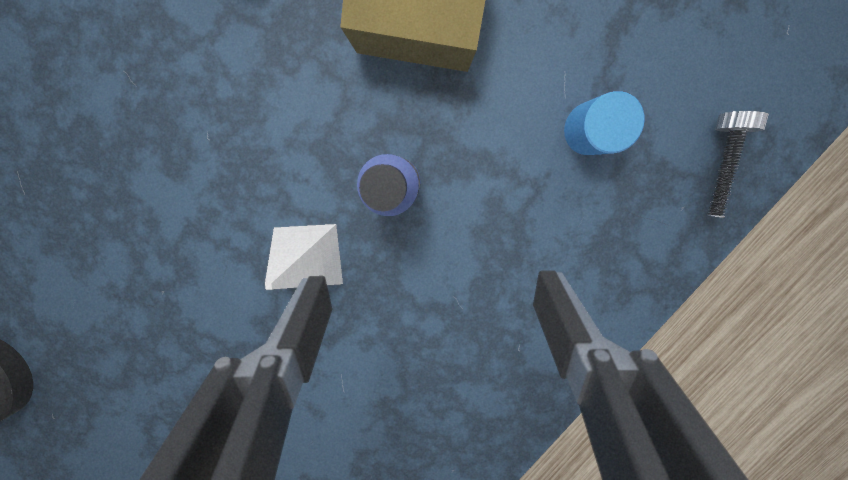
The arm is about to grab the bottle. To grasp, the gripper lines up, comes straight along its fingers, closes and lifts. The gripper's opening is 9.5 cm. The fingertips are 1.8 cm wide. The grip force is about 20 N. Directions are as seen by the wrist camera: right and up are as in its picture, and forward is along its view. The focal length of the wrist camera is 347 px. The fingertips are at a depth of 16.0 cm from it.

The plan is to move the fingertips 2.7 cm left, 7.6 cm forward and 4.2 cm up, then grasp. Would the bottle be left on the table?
Yes

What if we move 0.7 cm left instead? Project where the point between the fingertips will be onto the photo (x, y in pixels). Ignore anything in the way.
(416, 290)

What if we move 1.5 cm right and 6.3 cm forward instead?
(452, 276)

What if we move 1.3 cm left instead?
(403, 290)

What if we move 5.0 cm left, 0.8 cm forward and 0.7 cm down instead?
(327, 303)
